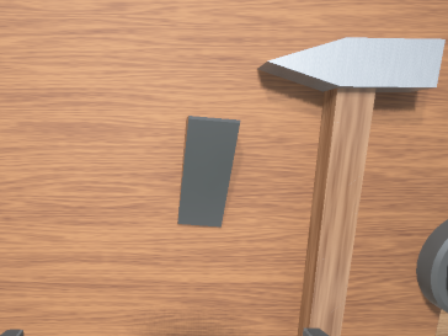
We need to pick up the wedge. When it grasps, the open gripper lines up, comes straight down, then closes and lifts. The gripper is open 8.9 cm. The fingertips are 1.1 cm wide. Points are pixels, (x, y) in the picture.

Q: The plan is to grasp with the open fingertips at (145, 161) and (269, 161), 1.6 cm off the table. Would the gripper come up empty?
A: No.
